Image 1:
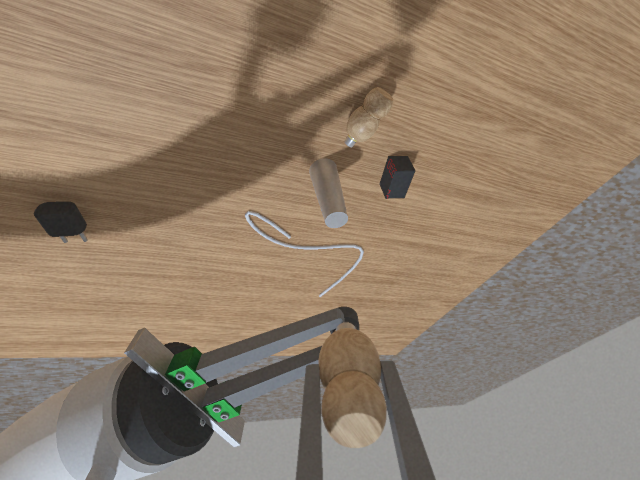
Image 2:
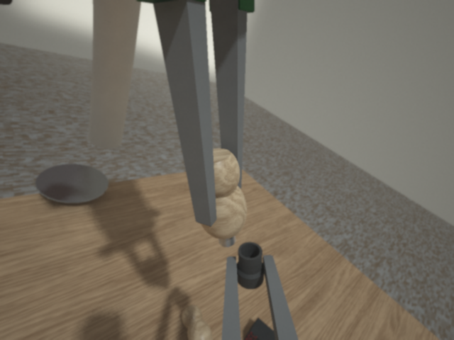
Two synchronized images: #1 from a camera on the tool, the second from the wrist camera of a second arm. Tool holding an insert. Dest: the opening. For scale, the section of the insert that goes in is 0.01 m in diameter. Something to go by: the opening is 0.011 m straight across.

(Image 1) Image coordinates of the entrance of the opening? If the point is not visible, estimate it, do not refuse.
(346, 346)
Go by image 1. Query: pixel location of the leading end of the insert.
(345, 330)
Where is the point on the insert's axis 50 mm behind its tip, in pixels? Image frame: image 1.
(354, 418)
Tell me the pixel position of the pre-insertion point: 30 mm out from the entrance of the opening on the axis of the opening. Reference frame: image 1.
(353, 397)
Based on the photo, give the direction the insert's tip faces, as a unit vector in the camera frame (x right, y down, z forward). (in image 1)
[0.00, -0.41, 0.91]
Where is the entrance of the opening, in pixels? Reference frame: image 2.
(250, 250)
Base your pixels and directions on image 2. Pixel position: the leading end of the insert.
(227, 241)
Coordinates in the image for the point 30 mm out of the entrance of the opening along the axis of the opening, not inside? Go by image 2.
(250, 207)
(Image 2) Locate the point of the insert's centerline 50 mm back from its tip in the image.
(214, 165)
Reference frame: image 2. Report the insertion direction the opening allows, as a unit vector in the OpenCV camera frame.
[0.04, 0.89, 0.46]
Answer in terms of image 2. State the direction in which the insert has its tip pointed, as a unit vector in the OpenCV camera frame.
[0.13, 0.89, 0.44]
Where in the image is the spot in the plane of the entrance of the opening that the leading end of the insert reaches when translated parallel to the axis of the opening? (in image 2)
(227, 244)
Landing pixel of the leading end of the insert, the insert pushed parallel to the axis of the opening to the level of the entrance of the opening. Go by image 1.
(345, 326)
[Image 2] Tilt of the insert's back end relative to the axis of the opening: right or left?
left
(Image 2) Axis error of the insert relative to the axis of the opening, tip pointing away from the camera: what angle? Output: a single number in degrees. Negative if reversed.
-1
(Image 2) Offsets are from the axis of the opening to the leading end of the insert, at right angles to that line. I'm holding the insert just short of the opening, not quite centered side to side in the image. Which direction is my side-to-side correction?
Rightward.
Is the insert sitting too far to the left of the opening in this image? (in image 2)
Yes
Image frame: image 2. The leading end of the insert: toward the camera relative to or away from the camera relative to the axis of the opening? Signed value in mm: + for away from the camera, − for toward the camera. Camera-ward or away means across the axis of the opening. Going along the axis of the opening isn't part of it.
5.1
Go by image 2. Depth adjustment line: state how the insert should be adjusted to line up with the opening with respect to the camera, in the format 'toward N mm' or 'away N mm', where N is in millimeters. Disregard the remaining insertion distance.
toward 5.1 mm
